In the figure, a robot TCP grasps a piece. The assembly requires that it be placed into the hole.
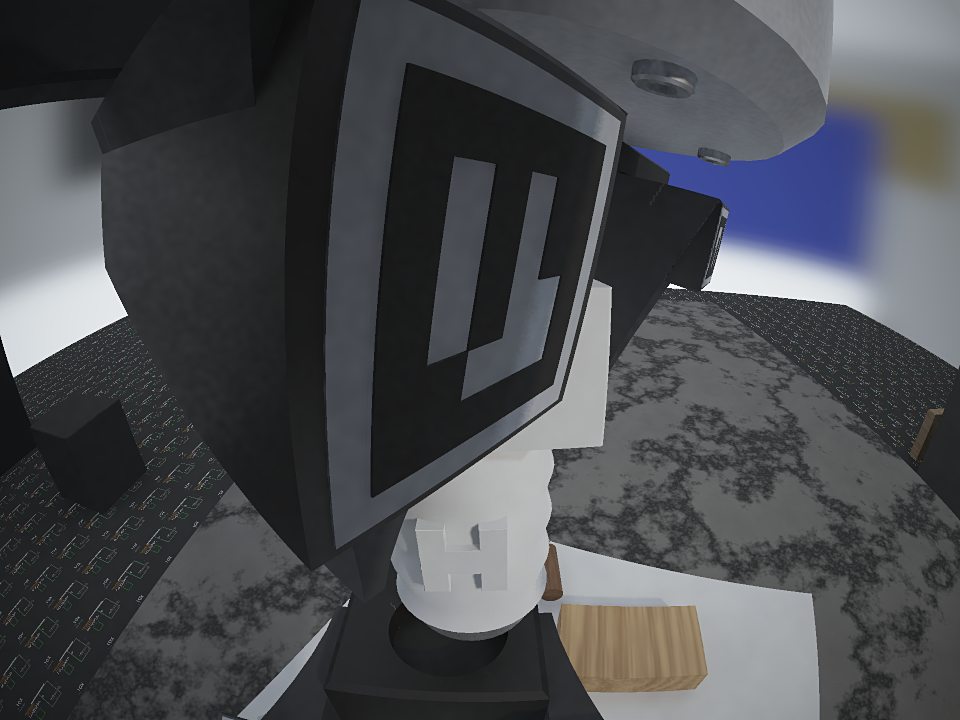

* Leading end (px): (472, 597)
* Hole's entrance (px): (448, 627)
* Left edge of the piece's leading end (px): (417, 600)
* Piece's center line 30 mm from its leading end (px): (465, 485)
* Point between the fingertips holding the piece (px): (464, 476)
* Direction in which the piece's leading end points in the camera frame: [0.03, 0.96, 0.29]
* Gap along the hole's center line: 0.93 cm
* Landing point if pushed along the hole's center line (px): (473, 622)
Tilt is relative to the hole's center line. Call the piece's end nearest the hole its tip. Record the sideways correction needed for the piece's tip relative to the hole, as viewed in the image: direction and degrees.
Left, 2°
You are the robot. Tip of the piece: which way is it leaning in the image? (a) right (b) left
a
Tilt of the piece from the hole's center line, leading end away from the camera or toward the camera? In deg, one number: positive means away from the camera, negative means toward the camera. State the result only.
-2
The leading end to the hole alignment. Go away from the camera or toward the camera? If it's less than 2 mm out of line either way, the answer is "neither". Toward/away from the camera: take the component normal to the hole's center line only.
neither
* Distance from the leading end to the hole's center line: 0.59 cm
